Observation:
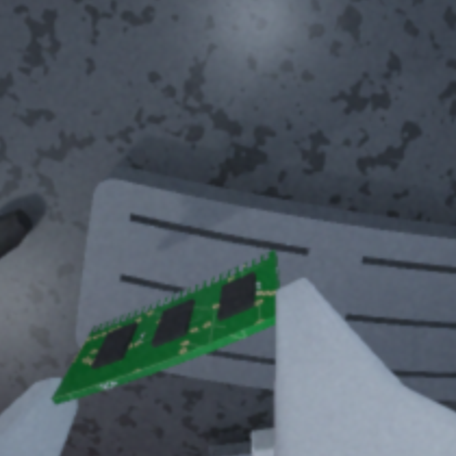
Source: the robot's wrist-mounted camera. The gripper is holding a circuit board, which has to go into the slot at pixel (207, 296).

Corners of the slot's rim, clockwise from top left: [121, 274], [295, 307], [293, 313], [120, 281]
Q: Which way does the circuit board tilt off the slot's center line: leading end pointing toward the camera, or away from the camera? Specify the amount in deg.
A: Away, 0.4°
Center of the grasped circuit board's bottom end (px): [181, 294]
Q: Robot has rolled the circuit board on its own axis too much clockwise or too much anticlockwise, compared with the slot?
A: anticlockwise
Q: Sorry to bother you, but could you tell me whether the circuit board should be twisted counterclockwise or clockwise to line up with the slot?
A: Clockwise
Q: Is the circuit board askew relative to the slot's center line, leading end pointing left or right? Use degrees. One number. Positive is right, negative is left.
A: 2.9
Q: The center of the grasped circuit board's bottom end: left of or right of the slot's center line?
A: Left
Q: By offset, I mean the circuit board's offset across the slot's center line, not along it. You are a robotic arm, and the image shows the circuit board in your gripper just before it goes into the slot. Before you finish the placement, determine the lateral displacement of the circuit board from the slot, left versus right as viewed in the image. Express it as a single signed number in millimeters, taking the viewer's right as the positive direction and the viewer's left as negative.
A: -6.5 mm
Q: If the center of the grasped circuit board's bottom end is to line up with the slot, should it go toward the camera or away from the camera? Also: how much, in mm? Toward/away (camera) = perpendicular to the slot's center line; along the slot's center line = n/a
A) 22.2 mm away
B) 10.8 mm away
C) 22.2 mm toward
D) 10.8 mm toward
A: B
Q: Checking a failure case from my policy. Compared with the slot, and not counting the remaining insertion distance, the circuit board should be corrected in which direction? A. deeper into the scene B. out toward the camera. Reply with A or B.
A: A
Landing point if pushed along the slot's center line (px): [188, 257]
